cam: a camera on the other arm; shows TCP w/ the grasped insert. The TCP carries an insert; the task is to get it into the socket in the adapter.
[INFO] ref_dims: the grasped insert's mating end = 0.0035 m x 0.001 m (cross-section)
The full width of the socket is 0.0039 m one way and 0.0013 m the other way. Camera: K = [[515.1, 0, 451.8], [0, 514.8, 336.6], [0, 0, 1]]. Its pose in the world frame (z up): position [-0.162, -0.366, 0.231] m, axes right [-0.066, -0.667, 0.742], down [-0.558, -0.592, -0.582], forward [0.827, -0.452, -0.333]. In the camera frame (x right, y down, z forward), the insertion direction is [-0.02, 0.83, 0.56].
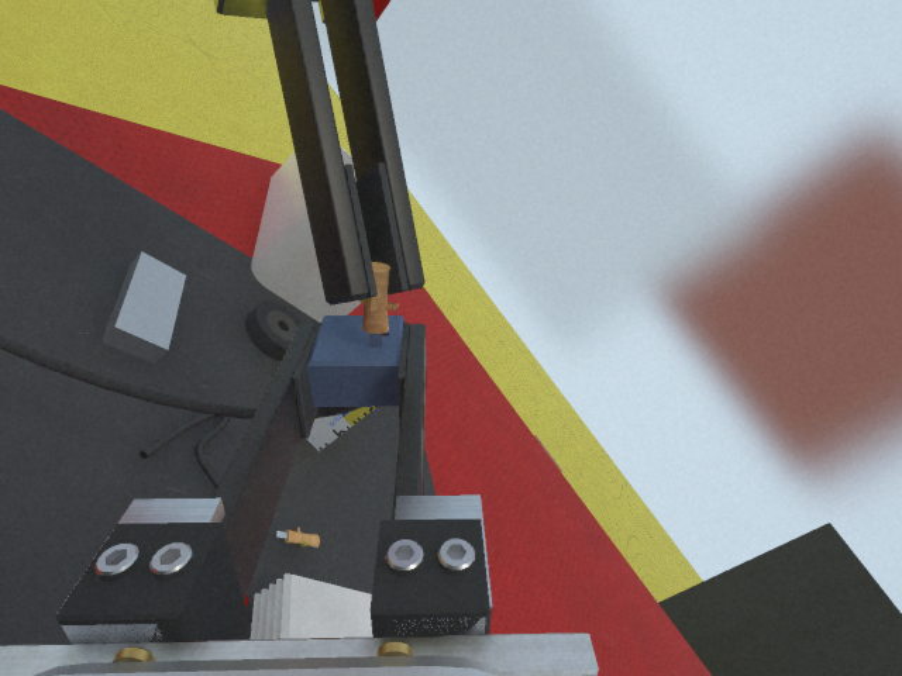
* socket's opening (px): (381, 334)
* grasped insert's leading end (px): (375, 346)
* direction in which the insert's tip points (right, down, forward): [-0.10, 0.74, 0.67]
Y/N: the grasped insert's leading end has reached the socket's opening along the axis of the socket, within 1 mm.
yes
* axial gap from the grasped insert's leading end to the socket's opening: 0.3 mm
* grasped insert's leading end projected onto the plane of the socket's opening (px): (375, 346)
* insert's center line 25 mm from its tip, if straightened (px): (369, 267)
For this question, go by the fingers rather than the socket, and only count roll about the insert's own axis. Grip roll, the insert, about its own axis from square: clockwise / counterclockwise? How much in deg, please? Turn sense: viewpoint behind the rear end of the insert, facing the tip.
Unclear from this view: somewhere between 66.0° clockwise and 15.0° clockwise. A closer look or another angle would help.
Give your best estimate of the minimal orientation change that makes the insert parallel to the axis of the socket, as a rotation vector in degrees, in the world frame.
[-4, 6, -6]
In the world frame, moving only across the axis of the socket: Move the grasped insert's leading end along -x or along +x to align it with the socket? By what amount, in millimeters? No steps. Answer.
+x, 6.5 mm
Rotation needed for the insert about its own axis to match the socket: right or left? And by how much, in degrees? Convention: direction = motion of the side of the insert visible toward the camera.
Unclear from this view: somewhere between 19.0° left and 32.0° right. I'd look again from closer, or from another side.
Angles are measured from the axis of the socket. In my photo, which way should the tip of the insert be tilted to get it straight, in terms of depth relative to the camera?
Toward the camera
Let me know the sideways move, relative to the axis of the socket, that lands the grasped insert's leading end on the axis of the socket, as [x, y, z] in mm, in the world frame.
[6.5, -1.0, 1.1]
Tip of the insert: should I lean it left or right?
Right.
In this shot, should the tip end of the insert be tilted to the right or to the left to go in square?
It should be tilted to the right.
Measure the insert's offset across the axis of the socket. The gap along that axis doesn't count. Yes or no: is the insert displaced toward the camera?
Yes
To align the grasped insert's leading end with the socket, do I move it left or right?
right
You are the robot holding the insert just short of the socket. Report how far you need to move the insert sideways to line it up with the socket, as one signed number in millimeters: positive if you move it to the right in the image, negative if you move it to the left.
+2.1 mm
